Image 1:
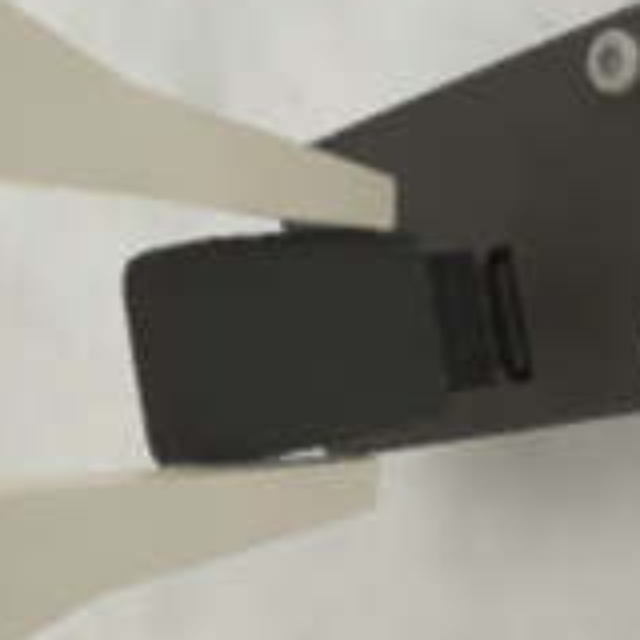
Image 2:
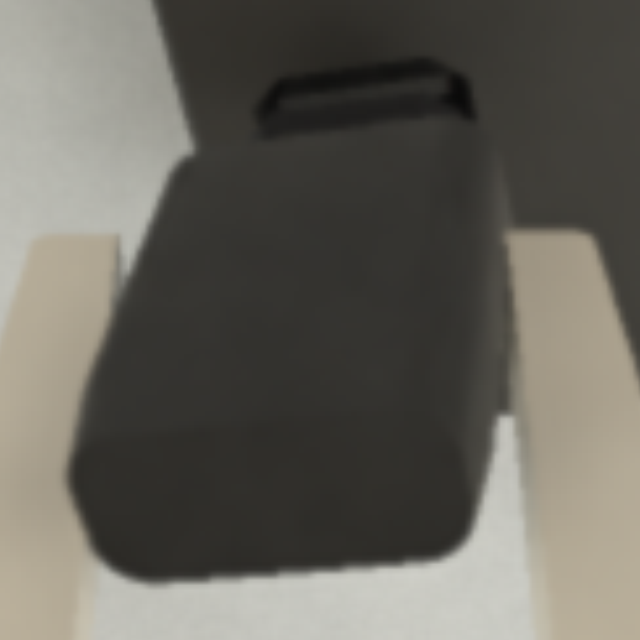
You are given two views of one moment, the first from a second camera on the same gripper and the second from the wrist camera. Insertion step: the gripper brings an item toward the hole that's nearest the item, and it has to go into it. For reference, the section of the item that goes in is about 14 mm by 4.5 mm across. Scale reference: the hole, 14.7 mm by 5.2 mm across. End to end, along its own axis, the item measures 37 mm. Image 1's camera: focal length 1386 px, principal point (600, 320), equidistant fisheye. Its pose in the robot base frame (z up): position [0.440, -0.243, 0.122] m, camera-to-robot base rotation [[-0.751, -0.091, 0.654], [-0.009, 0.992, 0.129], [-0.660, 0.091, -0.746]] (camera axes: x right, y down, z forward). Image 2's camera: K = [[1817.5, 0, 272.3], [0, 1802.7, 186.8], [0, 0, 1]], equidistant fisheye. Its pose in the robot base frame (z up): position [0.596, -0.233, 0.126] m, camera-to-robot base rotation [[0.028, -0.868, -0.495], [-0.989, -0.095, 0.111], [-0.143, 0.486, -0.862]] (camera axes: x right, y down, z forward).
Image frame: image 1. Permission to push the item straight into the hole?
Yes. It's lined up and straight, so guide it straight in.

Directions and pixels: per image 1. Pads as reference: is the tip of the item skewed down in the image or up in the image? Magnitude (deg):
up, 7.3 degrees

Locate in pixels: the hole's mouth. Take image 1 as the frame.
(505, 315)

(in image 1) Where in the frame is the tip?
(473, 319)

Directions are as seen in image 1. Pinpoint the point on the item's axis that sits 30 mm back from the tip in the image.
(229, 350)

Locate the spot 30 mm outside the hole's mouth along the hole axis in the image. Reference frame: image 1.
(271, 345)

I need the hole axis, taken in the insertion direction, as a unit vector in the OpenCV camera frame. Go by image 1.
[0.66, -0.09, 0.75]

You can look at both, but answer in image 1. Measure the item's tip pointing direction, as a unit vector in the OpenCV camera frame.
[0.66, -0.09, 0.75]

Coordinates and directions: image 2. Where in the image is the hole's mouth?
(361, 101)

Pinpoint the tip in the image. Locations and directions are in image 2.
(353, 131)

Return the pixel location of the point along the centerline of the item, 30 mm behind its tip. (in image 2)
(289, 408)

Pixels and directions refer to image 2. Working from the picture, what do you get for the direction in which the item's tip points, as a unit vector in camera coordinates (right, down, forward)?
[0.14, -0.49, 0.86]

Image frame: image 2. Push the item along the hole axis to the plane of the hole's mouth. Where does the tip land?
(361, 99)

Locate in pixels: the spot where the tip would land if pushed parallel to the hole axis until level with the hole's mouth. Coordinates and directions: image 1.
(504, 316)
